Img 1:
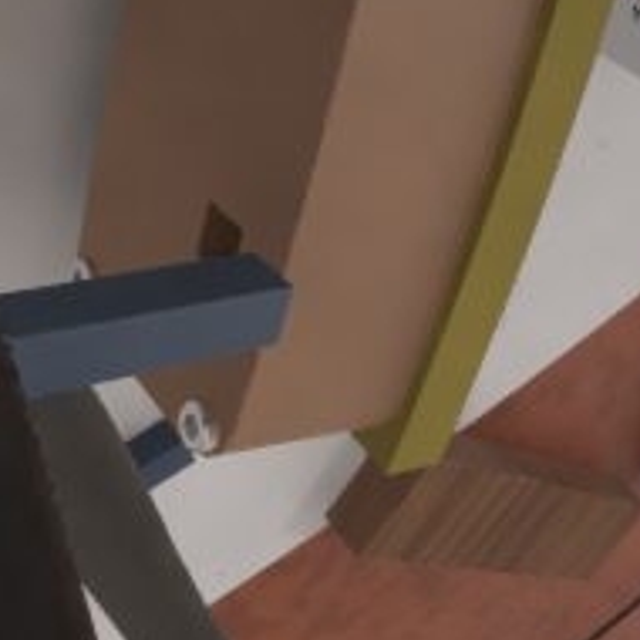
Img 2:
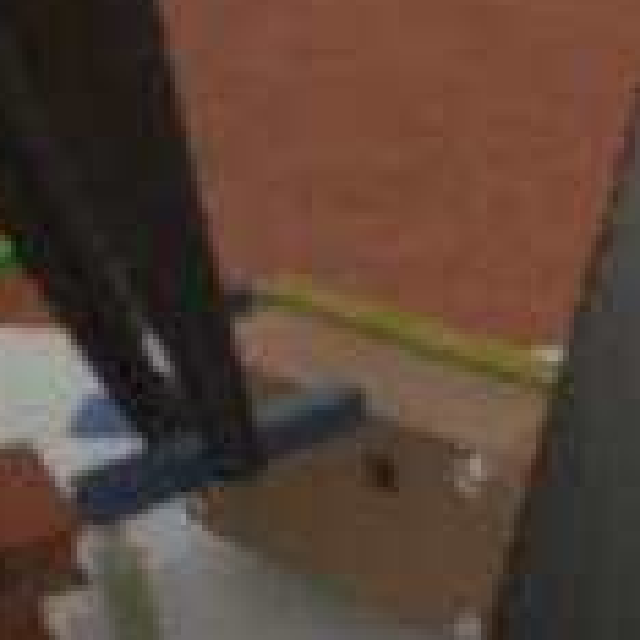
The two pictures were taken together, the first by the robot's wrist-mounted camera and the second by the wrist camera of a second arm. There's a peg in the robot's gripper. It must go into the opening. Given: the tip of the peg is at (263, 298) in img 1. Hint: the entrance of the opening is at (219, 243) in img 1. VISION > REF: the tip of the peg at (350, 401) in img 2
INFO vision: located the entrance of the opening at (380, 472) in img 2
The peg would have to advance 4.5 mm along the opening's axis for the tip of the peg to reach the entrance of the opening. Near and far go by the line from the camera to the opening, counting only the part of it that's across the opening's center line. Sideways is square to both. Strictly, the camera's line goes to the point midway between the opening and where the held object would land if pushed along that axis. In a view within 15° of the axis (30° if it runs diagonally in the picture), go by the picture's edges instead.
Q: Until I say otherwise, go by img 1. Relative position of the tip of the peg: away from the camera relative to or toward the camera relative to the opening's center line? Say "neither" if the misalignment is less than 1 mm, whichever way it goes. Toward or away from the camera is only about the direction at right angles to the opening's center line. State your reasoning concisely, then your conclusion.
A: Img 1: tip at (263, 298), opening at (219, 243)
Img 2: tip at (350, 401), opening at (380, 472)
Let g be the gap along the axis, d the offset away from img 1's camera, and s the offset downward in img 1
s ≈ 6.4 mm
In img 1 it looks -4.2 mm out along the axis: 0.84 g + 0.55 d - 0.02 s = -4.2
In img 2 it looks -13.8 mm across the axis (down is positive): 1.0 d + 0.09 s = -13.8
Solving: g = 4.6 mm, d = -14.4 mm
So: Toward
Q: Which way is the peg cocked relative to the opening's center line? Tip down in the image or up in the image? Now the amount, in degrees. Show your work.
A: Tip at (263, 298)
20 mm back along its center line: (102, 329)
If it were straight, that would be at (93, 317)
The difference has a component of 12.4 px down in the image
At about 10.53 px/mm, that's 12.4 / 10.53 = 1.2 mm
Its tail end leans asin(1.2 / 20) = 3° that way, so its tip points up in the image
So: 3° up
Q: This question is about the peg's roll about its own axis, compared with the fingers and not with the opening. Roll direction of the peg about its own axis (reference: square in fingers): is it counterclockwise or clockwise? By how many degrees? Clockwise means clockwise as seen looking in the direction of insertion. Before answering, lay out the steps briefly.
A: Across its tip, its midline runs from (255, 327) to (272, 268)
Square in the fingers, that would run from (258, 329) to (269, 266)
So it's rolled about 7° clockwise
So: 7° clockwise
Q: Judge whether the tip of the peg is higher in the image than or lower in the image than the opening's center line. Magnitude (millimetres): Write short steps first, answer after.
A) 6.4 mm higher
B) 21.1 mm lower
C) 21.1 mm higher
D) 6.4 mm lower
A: Tip at (263, 298), opening at (219, 243)
Gap along the axis ≈ 4.5 mm
Pushed straight in, it lands at (298, 294)
Its miss has a component of 58.4 px down in the image
Scale that way ≈ 9.06 px/mm
Offset = 58.4 / 9.06 = 6.4 mm
So: D
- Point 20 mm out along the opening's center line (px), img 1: (64, 256)
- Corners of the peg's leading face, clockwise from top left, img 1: (251, 250), (294, 286), (276, 346), (235, 308)
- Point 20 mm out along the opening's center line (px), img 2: (308, 513)
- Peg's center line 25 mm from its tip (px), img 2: (255, 437)
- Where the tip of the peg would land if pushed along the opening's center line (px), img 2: (367, 393)
